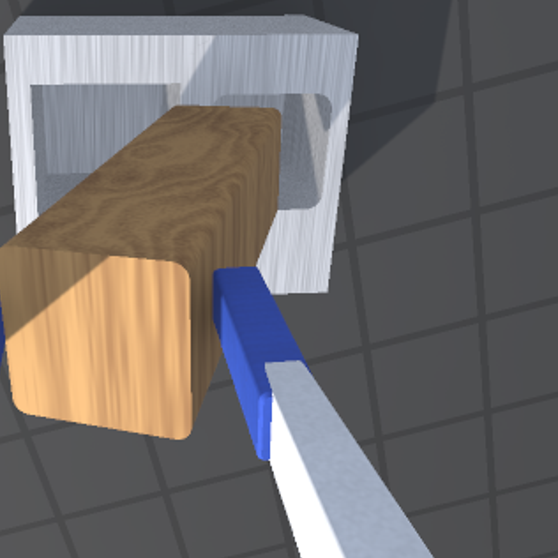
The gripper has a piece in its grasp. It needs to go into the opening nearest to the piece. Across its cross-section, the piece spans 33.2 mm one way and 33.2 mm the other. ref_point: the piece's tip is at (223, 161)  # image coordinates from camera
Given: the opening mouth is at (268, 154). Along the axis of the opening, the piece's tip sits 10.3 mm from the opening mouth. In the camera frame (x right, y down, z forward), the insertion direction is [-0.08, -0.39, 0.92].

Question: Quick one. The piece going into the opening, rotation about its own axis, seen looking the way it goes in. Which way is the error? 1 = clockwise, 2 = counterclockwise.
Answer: 2
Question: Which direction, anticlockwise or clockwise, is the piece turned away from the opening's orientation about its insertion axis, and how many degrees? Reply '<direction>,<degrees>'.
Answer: anticlockwise,2
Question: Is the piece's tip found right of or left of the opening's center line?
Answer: Left
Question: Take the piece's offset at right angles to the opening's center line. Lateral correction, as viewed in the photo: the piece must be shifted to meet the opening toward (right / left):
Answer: Right
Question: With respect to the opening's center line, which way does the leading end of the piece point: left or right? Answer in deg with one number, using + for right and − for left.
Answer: 22
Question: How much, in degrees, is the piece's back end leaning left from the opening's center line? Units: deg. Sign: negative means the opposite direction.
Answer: 22
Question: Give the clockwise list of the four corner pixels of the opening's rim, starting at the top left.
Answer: (211, 94), (333, 93), (320, 209), (206, 211)
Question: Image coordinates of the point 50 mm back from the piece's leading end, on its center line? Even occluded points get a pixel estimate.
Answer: (182, 220)
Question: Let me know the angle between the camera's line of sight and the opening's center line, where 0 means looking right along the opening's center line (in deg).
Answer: 22 degrees
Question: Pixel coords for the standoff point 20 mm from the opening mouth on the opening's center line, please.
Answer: (284, 173)
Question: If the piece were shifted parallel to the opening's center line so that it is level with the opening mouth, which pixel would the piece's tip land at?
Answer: (218, 151)
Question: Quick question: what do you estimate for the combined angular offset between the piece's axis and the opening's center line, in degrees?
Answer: 22 degrees
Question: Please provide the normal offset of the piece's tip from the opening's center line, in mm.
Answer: 16.1 mm
